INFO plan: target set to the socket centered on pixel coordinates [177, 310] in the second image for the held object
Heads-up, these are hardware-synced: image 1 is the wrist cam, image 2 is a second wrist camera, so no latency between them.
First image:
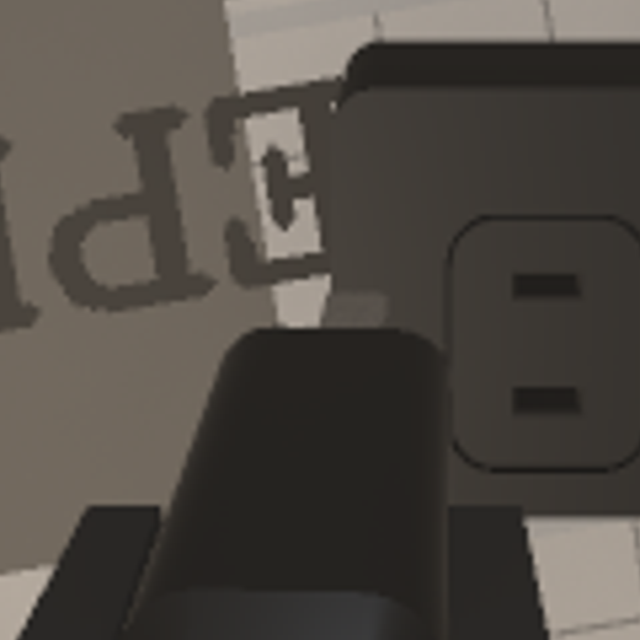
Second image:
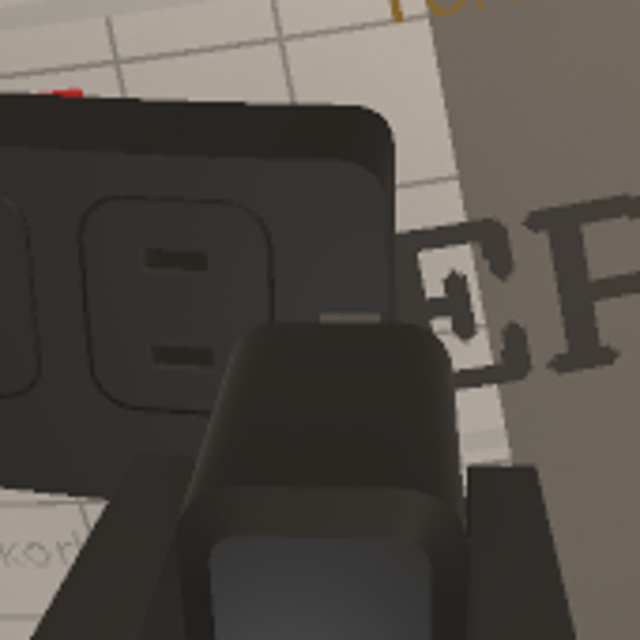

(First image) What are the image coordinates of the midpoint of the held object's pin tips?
(356, 358)

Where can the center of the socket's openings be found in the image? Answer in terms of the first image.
(548, 343)

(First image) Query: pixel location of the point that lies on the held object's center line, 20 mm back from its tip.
(336, 481)

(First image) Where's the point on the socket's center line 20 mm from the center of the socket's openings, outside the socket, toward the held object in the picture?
(567, 443)

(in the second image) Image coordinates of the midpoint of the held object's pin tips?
(351, 370)

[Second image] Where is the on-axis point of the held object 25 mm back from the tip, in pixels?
(341, 477)

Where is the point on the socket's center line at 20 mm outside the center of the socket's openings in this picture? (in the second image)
(141, 388)

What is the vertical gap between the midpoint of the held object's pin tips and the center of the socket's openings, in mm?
8.8

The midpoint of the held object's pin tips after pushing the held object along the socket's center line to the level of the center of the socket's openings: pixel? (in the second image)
(357, 336)

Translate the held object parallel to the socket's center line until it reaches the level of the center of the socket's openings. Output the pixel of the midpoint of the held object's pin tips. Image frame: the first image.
(361, 320)

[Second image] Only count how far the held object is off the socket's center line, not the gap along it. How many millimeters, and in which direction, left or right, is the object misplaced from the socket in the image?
20.7 mm, right

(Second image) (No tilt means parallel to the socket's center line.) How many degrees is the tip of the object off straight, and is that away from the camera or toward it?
3.6°, away from the camera

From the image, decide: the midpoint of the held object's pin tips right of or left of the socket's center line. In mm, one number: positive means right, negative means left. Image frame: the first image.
-20.8

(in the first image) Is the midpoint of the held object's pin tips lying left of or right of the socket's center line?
Left

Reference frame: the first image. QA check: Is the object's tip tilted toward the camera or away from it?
The tip is tilted 3.1° toward the camera.

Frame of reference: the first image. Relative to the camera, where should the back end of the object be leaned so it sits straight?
Toward the camera
